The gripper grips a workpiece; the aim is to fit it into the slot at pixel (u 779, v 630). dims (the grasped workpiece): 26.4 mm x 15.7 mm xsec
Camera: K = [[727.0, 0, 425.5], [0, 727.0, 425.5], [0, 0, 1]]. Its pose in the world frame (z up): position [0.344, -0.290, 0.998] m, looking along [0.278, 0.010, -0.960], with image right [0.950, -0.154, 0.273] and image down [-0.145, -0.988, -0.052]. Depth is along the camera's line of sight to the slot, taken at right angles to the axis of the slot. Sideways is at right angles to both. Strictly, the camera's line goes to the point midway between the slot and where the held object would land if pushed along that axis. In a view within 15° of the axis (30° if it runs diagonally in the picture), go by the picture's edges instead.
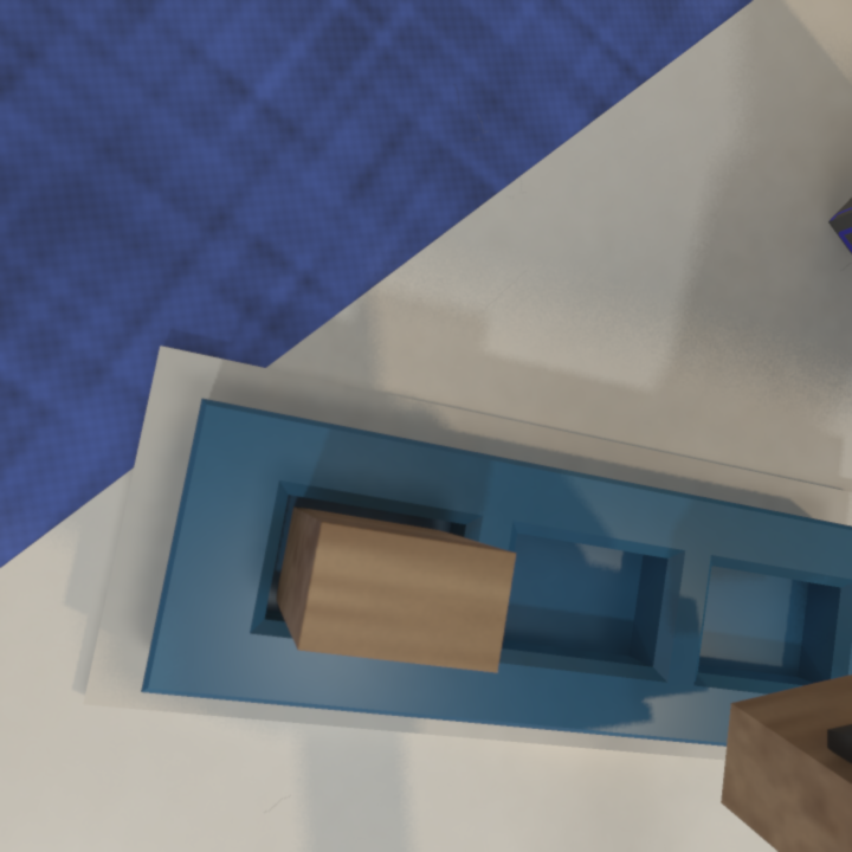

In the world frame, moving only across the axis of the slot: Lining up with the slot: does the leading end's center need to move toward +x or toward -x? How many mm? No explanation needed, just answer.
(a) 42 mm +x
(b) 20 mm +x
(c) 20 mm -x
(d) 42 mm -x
b
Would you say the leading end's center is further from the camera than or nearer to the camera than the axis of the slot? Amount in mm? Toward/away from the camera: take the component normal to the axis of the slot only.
Nearer, 14 mm
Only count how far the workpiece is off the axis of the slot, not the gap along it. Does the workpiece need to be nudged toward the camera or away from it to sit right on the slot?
Away from it
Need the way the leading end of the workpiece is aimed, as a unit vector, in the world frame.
[-0.08, 0.23, -0.97]
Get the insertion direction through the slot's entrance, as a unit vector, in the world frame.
[0.00, 0.00, -1.00]
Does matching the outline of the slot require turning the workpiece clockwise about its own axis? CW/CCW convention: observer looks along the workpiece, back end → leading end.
Yes
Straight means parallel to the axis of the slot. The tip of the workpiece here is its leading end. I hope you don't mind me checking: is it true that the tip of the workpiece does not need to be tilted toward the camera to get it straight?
Yes
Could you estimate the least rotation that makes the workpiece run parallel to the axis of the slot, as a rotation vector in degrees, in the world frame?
[-13, -5, 0]
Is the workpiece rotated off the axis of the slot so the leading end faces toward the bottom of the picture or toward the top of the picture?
Up
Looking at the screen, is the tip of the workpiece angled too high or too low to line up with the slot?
Too high
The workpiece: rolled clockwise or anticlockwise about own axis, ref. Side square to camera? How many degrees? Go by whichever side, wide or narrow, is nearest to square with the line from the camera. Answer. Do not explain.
Anticlockwise, 35 degrees
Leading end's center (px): (793, 735)
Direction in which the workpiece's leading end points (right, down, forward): [-0.37, -0.16, 0.91]
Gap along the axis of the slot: 24 mm
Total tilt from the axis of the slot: 14 degrees
